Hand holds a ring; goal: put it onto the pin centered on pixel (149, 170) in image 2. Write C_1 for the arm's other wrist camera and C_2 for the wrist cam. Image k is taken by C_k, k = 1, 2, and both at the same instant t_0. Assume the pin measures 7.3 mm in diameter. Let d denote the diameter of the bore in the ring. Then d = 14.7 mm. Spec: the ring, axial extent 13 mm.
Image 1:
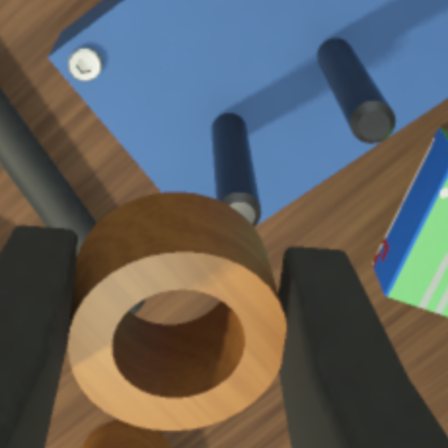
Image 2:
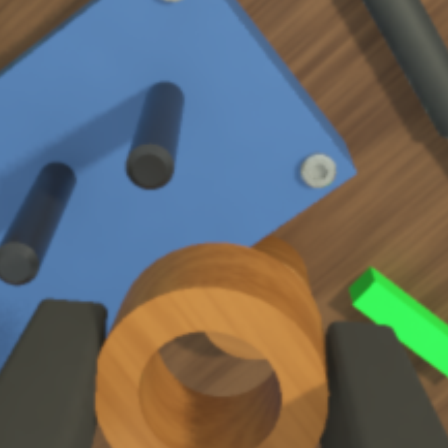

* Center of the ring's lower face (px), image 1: (171, 275)
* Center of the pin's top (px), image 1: (239, 215)
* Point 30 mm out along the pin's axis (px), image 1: (253, 327)
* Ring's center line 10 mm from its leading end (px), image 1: (177, 329)
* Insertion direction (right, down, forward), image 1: [0.00, -0.29, 0.96]
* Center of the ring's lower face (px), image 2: (219, 339)
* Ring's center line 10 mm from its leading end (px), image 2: (211, 383)
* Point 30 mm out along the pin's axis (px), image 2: (128, 261)
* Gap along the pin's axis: 32.0 mm
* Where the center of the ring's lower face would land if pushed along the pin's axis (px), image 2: (220, 225)
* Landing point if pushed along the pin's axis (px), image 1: (175, 165)

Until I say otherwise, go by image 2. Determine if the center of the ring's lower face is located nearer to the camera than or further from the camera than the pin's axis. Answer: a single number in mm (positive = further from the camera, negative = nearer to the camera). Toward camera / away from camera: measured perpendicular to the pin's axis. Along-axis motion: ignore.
+7.7

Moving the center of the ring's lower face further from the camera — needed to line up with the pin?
No

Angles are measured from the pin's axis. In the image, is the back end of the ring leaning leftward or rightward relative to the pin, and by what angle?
Leftward, 5°

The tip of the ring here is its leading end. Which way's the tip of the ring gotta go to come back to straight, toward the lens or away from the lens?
Toward

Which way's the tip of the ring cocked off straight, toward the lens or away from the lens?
Away
